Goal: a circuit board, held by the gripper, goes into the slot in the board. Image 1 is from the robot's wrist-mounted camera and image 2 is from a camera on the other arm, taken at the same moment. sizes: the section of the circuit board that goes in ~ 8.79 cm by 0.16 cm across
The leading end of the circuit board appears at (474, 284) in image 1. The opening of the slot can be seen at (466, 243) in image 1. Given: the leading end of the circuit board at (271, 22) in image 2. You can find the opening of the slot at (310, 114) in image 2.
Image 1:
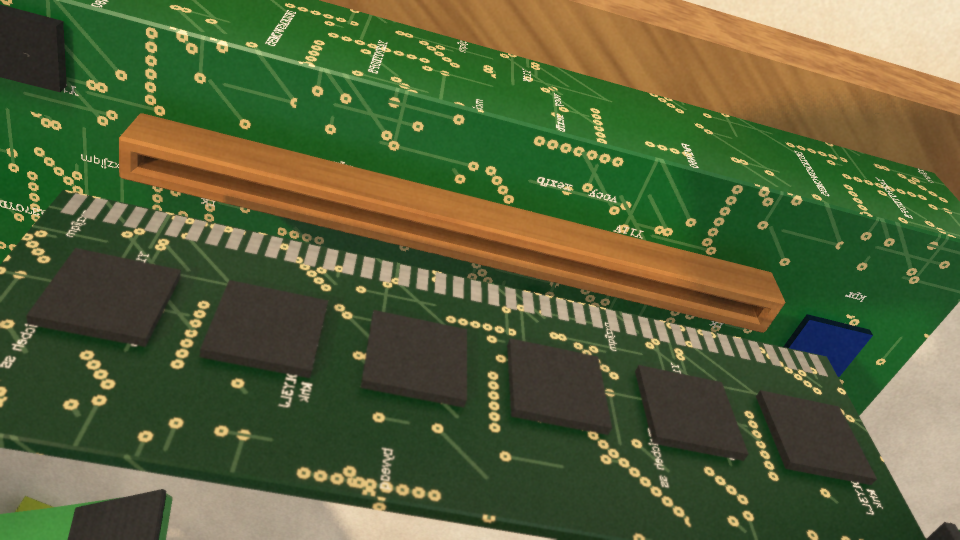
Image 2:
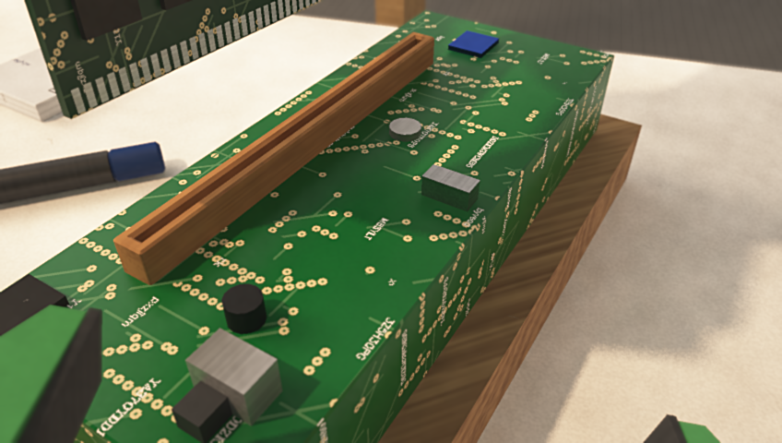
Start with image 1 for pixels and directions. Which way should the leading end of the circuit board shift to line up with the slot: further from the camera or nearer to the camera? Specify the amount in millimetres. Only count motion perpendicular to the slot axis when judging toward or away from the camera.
Further, 7.0 mm
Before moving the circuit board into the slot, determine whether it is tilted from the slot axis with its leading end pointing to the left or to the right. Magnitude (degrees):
Left, 2°
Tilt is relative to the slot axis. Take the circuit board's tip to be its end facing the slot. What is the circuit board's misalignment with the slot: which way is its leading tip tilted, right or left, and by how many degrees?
Left, 2 degrees
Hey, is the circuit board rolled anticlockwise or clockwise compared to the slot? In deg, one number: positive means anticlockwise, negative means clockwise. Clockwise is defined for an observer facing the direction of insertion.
0
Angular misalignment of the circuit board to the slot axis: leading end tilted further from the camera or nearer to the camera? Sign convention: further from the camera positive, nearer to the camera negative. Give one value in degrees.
1
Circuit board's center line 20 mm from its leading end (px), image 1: (475, 419)
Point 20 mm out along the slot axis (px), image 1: (459, 344)
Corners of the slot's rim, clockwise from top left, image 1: (150, 160), (753, 308), (747, 317), (149, 172)
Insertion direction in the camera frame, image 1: [0.03, -0.60, 0.80]
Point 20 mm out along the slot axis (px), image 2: (301, 17)
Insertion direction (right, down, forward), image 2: [-0.01, 0.77, 0.64]
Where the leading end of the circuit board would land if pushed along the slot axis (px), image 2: (281, 105)
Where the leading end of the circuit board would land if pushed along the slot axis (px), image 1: (478, 201)
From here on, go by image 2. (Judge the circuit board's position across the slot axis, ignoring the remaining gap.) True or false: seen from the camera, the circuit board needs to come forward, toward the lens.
True
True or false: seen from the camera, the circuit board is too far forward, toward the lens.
False
